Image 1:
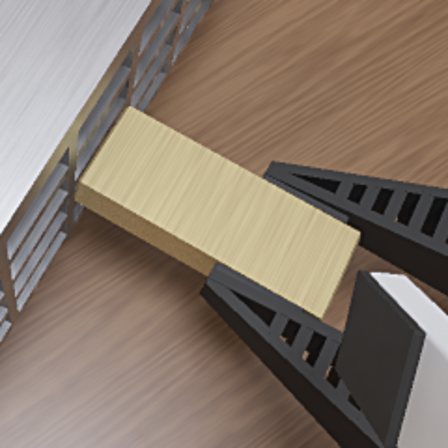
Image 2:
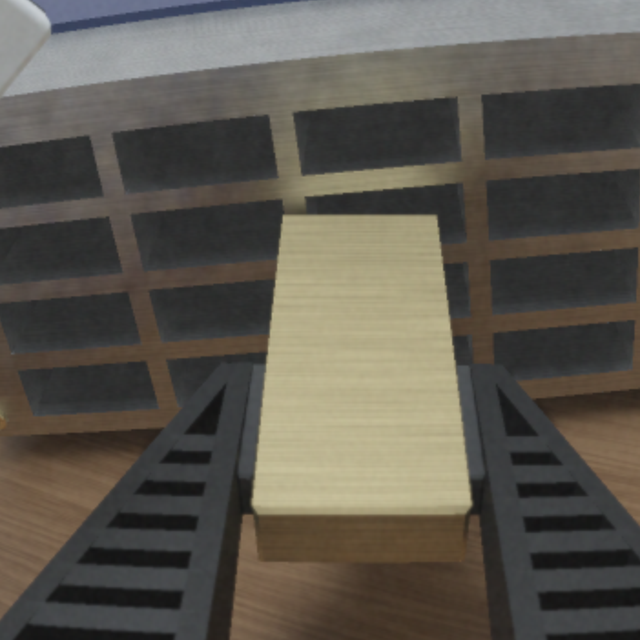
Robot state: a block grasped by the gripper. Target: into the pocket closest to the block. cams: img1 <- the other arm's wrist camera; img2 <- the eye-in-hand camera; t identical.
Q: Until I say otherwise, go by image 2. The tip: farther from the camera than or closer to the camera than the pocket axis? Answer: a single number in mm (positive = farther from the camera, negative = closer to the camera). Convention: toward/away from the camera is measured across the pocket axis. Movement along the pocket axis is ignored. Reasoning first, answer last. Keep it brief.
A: Image 2: tip at (359, 239), pocket at (386, 219)
Image 1: tip at (99, 151), pocket at (102, 129)
Let g be the gap along the axis, d the offset away from image 2's camera, and s the offset to the right in image 2
s ≈ -5.1 mm
In image 2 it looks 3.4 mm out along the axis: 0.46 g + 0.89 d + 0.03 s = 3.4
In image 1 it looks 2.2 mm out along the axis: 0.98 g + 0.16 d + 0.09 s = 2.2
Solving: g = 2.3 mm, d = 2.8 mm
Final answer: 2.8
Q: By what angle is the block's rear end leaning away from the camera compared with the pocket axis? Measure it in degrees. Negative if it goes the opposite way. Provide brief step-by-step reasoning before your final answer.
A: If it were straight, the block would be seen about 29° from end-on
It's seen about 33° from end-on
Its rear end leans 33 - 29 = 4° farther from the camera, so its tip points closer to the camera
Final answer: 4
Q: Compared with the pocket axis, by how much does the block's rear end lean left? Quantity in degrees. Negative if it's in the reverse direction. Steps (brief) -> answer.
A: Tip at (359, 239)
50 mm back along its center line: (360, 423)
If it were straight, that would be at (357, 403)
The difference has a component of 2.5 px right
At about 6.82 px/mm, that's 2.5 / 6.82 = 0.4 mm
Its rear end leans asin(0.4 / 50) = 0° that way
Final answer: 0
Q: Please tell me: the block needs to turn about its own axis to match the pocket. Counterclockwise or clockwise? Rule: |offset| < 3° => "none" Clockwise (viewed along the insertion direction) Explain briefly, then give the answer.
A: Across its tip, its midline runs from (288, 239) to (430, 239)
Matched to the pocket, that would run from (289, 245) to (430, 232)
So it's rolled about 6° clockwise
Final answer: Counterclockwise
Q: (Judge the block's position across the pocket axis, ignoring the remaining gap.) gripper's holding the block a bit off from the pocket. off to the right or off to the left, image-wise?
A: to the left
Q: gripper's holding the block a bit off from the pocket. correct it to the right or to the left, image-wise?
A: to the right
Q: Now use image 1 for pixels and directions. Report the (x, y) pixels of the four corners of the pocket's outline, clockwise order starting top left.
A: (130, 76), (126, 100), (75, 180), (76, 161)
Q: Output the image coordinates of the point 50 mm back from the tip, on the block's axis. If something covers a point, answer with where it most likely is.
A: (259, 241)
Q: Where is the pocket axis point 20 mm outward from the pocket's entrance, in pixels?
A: (166, 162)
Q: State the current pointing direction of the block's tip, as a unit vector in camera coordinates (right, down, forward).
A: [-0.86, -0.50, 0.12]
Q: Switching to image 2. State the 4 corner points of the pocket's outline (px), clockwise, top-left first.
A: (304, 196), (463, 182), (466, 242), (313, 256)
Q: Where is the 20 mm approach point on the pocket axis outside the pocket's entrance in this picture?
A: (389, 274)
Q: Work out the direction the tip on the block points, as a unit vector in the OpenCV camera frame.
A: [-0.01, -0.58, 0.81]
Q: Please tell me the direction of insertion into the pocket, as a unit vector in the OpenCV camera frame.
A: [-0.01, -0.52, 0.85]
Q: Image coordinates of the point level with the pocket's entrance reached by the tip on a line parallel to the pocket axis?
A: (359, 233)
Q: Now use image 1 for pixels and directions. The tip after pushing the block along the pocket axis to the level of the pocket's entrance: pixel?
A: (92, 148)
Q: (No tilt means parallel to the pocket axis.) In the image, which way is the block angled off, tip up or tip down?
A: Tip up
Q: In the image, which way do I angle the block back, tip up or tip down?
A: Tip down
